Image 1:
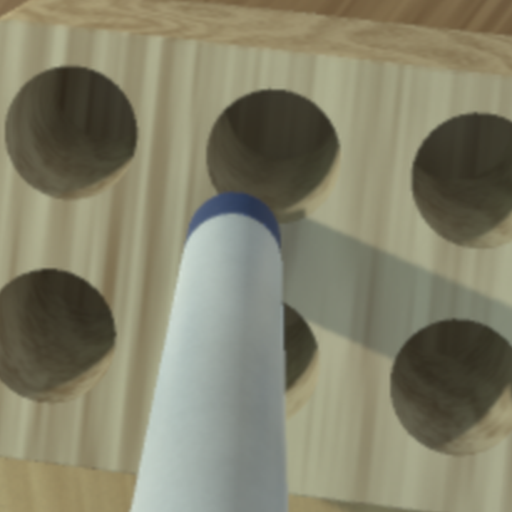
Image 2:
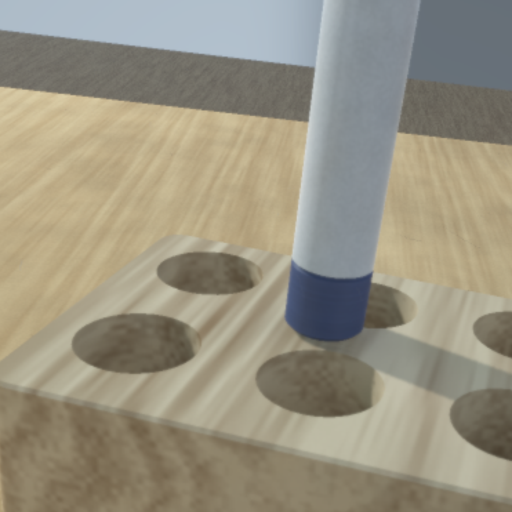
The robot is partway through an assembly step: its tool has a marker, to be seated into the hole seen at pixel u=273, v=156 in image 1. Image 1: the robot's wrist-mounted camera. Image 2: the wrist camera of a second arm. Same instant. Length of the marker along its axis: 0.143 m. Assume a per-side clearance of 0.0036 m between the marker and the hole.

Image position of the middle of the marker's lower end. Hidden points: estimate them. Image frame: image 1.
[234, 237]
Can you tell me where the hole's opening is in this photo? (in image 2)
[364, 303]
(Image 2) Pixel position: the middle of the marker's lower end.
[323, 324]
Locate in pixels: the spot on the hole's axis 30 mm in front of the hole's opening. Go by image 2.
[381, 170]
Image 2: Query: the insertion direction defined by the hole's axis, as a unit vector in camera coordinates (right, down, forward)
[-0.12, 0.88, 0.46]
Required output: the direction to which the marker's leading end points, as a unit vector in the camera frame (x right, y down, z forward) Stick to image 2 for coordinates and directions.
[-0.16, 0.87, 0.46]
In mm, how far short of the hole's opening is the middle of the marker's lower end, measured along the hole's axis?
0.5 mm
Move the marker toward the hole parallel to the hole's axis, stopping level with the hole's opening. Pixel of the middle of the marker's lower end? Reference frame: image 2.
[323, 326]
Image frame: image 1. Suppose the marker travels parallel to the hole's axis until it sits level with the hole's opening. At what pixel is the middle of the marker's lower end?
[234, 236]
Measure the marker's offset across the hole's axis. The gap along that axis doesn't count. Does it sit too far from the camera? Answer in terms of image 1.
Yes.
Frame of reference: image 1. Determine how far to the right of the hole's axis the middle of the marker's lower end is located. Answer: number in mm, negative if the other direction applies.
-4.1
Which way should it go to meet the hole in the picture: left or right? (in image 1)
Right
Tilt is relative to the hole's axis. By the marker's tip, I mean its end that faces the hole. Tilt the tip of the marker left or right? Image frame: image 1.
Right
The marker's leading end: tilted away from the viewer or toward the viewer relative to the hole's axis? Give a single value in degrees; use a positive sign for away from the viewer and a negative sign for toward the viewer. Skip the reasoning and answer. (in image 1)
0.7
